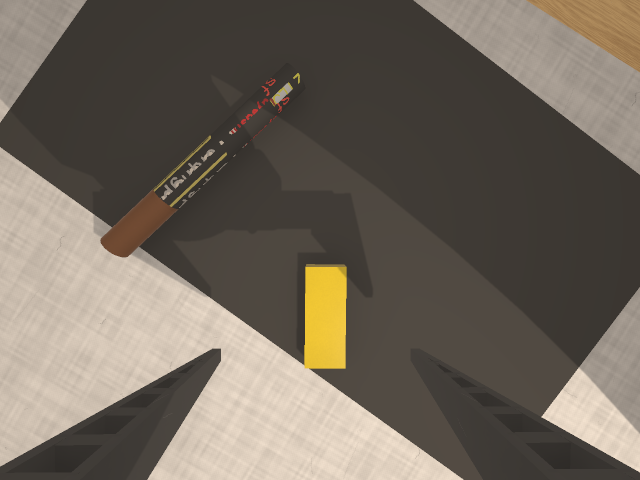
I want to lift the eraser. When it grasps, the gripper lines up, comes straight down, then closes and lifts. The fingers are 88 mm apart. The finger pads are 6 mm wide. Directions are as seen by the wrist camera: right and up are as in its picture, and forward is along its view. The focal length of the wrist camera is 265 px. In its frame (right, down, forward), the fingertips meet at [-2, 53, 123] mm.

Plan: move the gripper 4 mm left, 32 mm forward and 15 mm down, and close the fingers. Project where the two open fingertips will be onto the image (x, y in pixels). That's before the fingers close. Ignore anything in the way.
[234, 356] and [384, 355]

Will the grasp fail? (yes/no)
no

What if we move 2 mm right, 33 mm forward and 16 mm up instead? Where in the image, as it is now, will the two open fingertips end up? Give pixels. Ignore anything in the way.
[244, 303] and [394, 303]
